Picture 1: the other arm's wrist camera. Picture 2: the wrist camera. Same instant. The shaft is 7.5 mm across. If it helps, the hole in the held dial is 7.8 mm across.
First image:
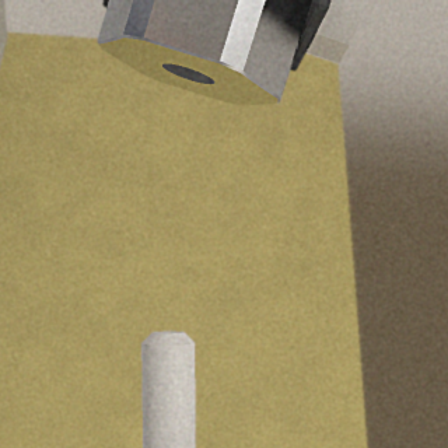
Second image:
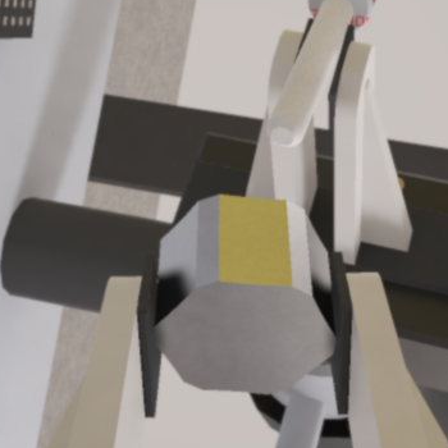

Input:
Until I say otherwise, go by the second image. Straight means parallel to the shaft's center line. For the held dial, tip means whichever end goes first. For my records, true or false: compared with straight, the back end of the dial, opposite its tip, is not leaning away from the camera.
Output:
True
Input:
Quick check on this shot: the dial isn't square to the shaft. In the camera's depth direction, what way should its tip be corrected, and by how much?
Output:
Toward the camera, 7°
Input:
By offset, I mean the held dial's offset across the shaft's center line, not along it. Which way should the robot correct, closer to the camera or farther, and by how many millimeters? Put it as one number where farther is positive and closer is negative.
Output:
+6.1 mm
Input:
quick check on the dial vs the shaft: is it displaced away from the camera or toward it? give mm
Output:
toward the camera, 6.1 mm
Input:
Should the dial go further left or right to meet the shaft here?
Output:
left
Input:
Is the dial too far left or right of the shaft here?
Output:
right
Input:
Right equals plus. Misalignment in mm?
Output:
1.7 mm
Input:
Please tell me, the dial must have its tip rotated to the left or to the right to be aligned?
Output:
To the right.
